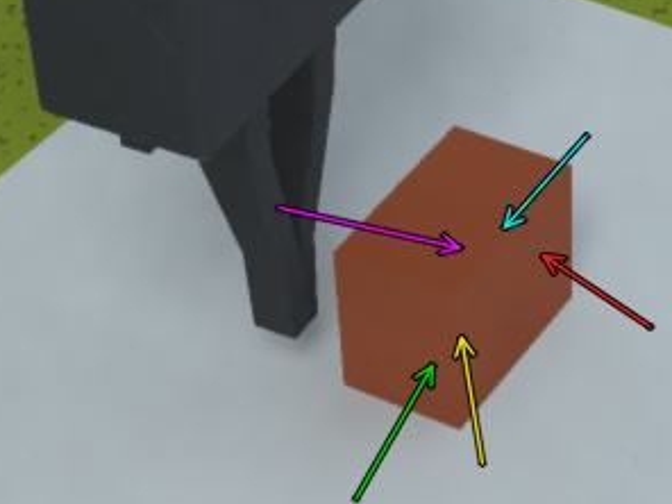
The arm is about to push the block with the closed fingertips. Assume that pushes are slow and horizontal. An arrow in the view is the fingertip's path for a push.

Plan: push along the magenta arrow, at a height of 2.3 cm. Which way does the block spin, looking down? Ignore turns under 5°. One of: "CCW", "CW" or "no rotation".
CW

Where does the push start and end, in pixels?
From (278, 207) to (459, 247)
